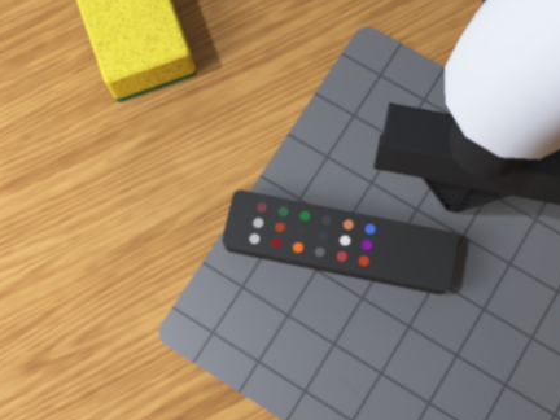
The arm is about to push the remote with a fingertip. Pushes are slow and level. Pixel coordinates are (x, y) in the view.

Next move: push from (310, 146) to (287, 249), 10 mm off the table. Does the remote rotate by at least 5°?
Yes
